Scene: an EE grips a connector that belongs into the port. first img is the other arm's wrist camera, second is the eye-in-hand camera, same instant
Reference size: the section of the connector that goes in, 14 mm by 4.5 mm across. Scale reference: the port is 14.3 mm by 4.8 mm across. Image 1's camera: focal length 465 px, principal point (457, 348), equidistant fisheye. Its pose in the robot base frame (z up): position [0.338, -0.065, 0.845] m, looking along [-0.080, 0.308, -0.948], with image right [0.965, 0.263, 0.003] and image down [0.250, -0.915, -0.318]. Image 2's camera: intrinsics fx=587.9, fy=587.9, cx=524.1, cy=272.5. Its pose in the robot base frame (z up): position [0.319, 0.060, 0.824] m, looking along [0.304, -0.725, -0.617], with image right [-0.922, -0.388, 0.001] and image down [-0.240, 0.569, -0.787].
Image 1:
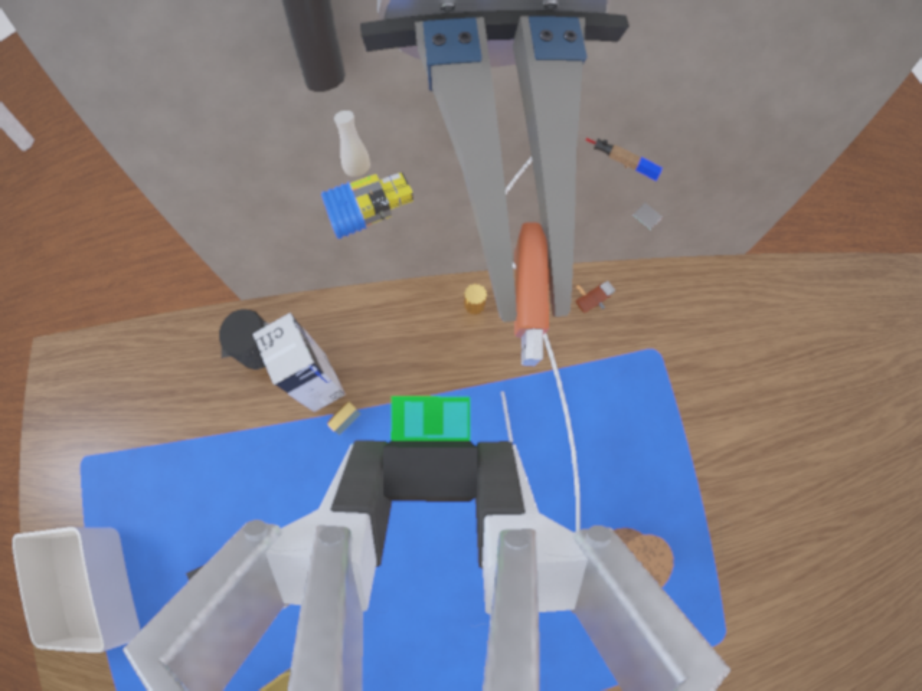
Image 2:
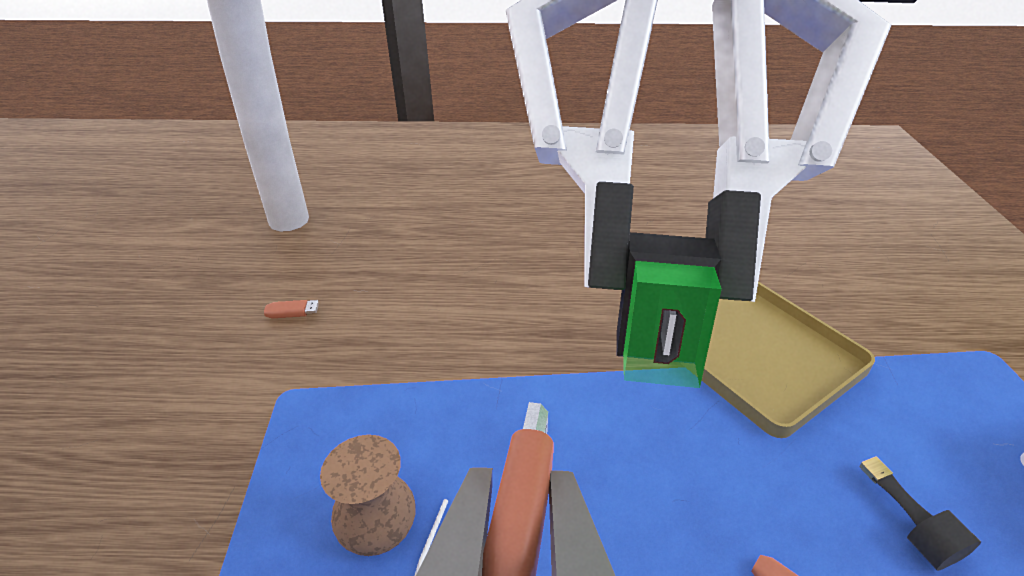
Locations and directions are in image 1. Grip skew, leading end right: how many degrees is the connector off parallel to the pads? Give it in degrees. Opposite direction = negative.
-8
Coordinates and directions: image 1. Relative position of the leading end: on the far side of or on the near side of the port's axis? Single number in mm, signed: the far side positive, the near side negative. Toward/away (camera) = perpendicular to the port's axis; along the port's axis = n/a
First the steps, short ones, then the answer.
Image 1: leading end at (531, 362), port at (433, 399)
Image 2: leading end at (538, 425), port at (669, 337)
Let g be the gap along the axis, d the offset away from image 1's camera, and s the offset to the right in image 1
s ≈ 26.9 mm
In image 1 it looks 11.1 mm out along the axis: 1.0 g - 0.05 d + 0.01 s = 11.1
In image 2 it looks 16.6 mm out along the axis: 0.57 g + 0.78 d - 0.26 s = 16.6
Solving: g = 11.9 mm, d = 21.5 mm
Final answer: 21.5
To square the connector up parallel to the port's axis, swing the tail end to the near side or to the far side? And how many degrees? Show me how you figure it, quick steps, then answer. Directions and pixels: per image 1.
Leading end at (531, 362)
30 mm back along its center line: (530, 268)
If it were straight, that would be at (527, 268)
The difference has a component of 0.6 px to the far side
At about 1.07 px/mm, that's 0.6 / 1.07 = 0.6 mm
Its tail end leans asin(0.6 / 30) = 1° that way, so its leading end points to the near side
Final answer: near side, 1°
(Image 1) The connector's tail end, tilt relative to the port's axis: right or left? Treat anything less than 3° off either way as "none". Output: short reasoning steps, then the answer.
Leading end at (531, 362)
30 mm back along its center line: (530, 268)
If it were straight, that would be at (527, 268)
The difference has a component of 3.0 px right
At about 3.14 px/mm, that's 3.0 / 3.14 = 1.0 mm
Its tail end leans asin(1.0 / 30) = 2° that way, so its leading end points left
Final answer: none
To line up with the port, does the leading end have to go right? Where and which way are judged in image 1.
no
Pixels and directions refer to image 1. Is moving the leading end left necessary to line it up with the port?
yes
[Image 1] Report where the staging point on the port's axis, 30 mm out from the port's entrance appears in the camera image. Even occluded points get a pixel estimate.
(434, 285)
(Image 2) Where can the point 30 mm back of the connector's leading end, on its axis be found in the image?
(515, 539)
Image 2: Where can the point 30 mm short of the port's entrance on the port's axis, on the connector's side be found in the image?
(683, 430)
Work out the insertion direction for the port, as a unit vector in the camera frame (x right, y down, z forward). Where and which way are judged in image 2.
[0.13, -0.48, 0.87]
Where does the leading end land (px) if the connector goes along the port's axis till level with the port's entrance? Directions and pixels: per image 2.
(543, 391)
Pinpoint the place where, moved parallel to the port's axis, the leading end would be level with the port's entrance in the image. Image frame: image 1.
(531, 402)
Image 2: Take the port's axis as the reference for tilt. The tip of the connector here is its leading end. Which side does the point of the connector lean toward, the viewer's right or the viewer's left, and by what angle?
The viewer's right, 2°
